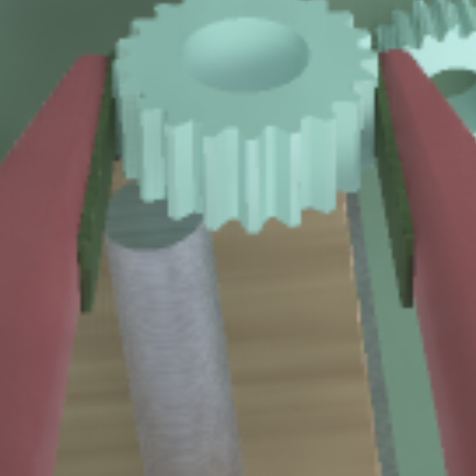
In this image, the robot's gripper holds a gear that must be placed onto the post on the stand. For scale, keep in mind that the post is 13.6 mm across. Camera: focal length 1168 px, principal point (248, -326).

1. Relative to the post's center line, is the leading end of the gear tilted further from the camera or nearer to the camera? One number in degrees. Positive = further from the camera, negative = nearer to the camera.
-1
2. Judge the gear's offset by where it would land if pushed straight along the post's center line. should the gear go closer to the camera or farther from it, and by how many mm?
farther from the camera, 3.4 mm
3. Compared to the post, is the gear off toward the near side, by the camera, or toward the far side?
Toward the near side, 3.4 mm.
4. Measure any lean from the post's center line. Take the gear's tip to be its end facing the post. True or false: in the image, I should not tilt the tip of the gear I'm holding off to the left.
True
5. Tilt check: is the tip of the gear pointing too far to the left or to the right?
left
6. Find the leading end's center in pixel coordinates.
(246, 138)
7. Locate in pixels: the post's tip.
(154, 210)
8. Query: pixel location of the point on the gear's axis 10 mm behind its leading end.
(245, 68)
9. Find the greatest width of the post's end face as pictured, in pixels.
106 px
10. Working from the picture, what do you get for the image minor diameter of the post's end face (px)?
74 px
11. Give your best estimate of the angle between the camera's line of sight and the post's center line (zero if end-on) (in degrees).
49°
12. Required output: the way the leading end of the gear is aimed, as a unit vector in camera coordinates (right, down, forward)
[0.01, 0.96, 0.27]
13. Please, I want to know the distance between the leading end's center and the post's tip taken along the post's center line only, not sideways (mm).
11.1 mm
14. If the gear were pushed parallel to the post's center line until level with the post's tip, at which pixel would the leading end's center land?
(255, 211)
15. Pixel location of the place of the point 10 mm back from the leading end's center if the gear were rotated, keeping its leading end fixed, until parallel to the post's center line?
(238, 70)
